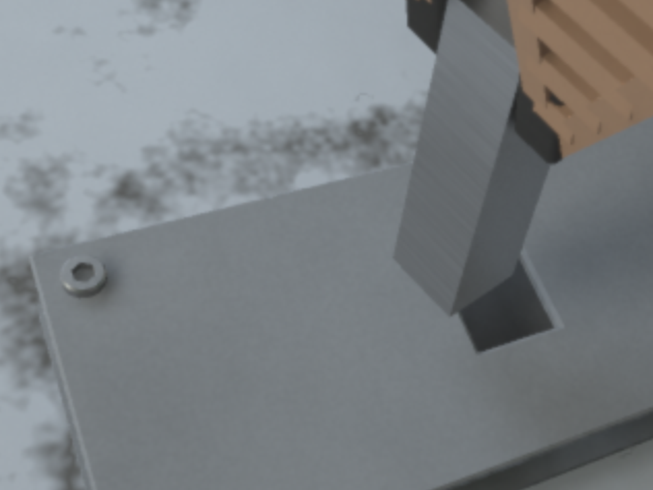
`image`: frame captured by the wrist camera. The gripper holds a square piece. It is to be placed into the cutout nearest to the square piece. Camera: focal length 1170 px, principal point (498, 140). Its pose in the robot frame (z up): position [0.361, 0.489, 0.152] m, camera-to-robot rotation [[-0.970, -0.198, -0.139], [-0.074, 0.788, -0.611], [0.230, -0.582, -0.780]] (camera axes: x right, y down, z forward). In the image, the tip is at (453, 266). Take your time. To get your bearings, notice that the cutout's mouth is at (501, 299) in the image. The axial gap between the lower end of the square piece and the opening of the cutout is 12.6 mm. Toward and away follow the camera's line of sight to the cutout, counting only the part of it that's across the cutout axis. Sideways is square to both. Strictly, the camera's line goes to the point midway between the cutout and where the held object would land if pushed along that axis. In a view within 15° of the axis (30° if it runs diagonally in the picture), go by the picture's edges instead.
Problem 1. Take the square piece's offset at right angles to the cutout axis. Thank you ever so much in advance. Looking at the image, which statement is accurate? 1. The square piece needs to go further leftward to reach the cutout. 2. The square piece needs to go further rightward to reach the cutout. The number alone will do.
2

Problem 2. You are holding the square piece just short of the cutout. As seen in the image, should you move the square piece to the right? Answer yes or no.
Yes

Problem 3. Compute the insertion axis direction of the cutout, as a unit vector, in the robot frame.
[0.00, 0.00, -1.00]

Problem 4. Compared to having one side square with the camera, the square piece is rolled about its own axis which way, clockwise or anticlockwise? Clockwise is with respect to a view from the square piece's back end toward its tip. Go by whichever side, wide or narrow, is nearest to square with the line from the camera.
clockwise

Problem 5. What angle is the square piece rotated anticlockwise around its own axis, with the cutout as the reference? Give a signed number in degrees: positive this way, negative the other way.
17

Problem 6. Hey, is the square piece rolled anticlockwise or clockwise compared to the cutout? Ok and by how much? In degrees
17° anticlockwise

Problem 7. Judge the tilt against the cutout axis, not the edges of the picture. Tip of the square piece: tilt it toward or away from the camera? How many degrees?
Away, 4°

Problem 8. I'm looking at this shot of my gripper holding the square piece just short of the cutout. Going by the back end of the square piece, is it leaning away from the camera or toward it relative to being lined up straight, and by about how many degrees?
Away from the camera, 4°

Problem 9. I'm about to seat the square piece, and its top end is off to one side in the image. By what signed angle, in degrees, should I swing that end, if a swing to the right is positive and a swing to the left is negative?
4°

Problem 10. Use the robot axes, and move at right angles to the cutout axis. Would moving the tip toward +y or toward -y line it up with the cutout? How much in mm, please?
4.1 mm -y

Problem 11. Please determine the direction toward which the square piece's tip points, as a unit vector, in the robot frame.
[-0.05, 0.09, -0.99]

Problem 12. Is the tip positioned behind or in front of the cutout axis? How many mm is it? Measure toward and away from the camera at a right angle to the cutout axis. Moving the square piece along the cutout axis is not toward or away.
6.4 mm in front

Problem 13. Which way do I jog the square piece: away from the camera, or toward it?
away

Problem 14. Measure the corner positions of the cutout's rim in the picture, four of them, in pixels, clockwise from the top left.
(443, 273), (521, 250), (559, 325), (479, 351)

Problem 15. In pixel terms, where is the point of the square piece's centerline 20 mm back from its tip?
(482, 162)

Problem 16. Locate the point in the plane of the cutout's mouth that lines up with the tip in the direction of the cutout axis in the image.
(434, 313)

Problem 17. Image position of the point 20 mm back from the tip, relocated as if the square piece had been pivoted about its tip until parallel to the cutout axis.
(489, 177)

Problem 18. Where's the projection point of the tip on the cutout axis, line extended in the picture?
(524, 252)
